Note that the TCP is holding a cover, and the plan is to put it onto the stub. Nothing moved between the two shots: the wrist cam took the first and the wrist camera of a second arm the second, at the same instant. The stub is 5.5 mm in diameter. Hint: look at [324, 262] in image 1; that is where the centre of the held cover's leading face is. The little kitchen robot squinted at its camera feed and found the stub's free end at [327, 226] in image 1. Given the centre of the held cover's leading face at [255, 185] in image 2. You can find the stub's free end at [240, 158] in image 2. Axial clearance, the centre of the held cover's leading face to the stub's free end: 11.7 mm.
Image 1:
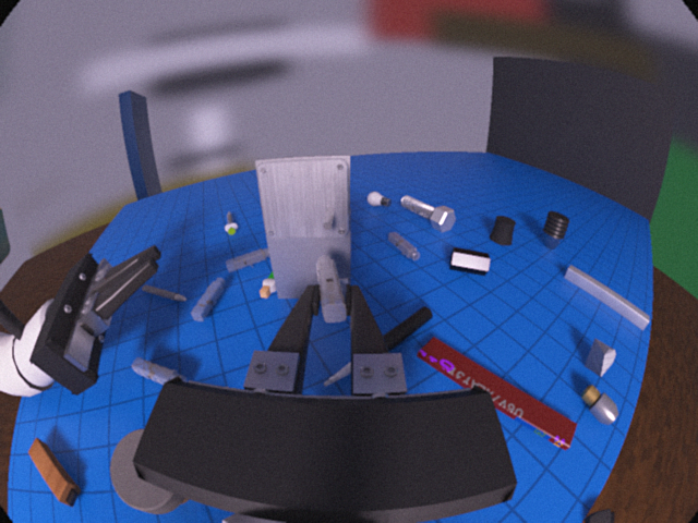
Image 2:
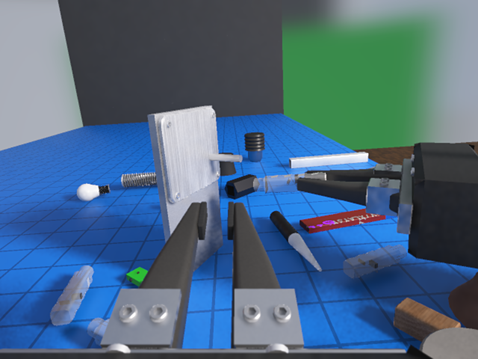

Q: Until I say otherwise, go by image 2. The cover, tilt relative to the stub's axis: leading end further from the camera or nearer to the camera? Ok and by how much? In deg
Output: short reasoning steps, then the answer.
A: If it were straight, the cover would be seen about 66° from end-on
It's seen about 74° from end-on
Its rear end leans 74 - 66 = 8° further from the camera, so its leading end points nearer to the camera
Answer: 8° nearer
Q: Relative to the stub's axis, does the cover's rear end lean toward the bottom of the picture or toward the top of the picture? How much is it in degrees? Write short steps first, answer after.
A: Leading end at [255, 185]
20 mm back along its center line: [281, 183]
If it were straight, that would be at [280, 187]
The difference has a component of 3.8 px toward the top of the picture
At about 1.38 px/mm, that's 3.8 / 1.38 = 2.8 mm
Its rear end leans asin(2.8 / 20) = 8° that way, so its leading end points toward the bottom of the picture
Answer: 8° up
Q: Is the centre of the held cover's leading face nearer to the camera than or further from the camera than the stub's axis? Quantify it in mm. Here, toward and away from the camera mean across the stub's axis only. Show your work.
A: Image 2: leading end at [255, 185], stub at [240, 158]
Image 1: leading end at [324, 262], stub at [327, 226]
Let g be the gap along the axis, d the offset away from image 2's camera, and s the offset downward in image 2
s ≈ 18.9 mm
In image 2 it looks 11.9 mm out along the axis: 0.89 g + 0.46 d - 0.02 s = 11.9
In image 1 it looks 2.5 mm across the axis (right is positive): 1.0 d - 0.09 s = 2.5
Solving: g = 11.6 mm, d = 4.2 mm
Answer: 4.2 mm further
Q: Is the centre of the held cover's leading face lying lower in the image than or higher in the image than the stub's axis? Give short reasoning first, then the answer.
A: Leading end at [255, 185], stub at [240, 158]
Gap along the axis ≈ 11.7 mm
Pushed straight on, it lands at [241, 183]
Its miss has a component of 24.8 px toward the bottom of the picture
Scale that way ≈ 1.32 px/mm
Offset = 24.8 / 1.32 = 18.8 mm
Answer: Lower
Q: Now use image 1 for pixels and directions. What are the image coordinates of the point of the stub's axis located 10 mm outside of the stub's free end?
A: [326, 233]
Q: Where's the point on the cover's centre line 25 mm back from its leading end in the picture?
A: [328, 283]
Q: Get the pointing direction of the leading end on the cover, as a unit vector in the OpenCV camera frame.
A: [-0.18, -0.46, 0.87]
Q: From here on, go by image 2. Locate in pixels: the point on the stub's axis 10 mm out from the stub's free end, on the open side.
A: [252, 159]
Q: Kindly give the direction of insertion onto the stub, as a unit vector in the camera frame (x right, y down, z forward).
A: [-0.88, -0.08, 0.46]
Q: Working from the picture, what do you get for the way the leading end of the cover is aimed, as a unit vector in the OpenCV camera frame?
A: [-0.94, 0.06, 0.33]
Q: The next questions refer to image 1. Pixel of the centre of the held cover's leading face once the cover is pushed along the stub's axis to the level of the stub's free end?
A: [326, 252]
